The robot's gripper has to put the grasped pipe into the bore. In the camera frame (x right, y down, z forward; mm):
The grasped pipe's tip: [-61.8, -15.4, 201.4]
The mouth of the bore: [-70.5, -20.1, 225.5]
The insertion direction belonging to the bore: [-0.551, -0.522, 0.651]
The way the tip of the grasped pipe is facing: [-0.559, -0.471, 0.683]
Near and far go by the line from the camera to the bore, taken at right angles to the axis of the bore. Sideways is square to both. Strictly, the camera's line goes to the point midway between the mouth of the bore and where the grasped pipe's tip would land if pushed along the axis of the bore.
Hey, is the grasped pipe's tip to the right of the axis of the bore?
No
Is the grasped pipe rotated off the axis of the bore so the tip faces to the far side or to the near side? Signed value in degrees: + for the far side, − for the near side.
3
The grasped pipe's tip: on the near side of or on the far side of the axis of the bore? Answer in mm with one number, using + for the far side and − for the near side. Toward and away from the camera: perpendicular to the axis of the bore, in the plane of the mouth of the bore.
-12
